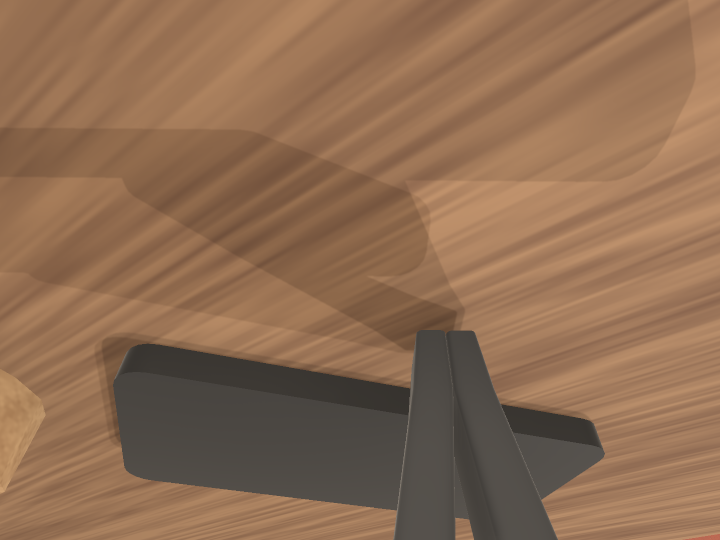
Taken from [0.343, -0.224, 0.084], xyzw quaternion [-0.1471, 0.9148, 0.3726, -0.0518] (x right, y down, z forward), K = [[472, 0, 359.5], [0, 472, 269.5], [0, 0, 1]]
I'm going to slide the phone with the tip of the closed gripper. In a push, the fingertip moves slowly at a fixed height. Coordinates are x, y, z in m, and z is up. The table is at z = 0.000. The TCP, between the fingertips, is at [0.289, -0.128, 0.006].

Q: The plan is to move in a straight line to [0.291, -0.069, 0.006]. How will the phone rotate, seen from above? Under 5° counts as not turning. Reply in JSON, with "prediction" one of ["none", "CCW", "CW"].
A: {"prediction": "none"}
